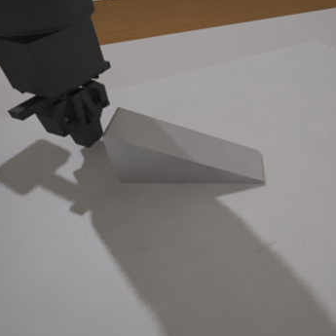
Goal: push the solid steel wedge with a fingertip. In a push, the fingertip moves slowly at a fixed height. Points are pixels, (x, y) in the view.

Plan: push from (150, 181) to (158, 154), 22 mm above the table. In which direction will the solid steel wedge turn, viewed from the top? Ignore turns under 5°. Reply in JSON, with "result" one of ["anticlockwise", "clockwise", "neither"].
{"result": "clockwise"}
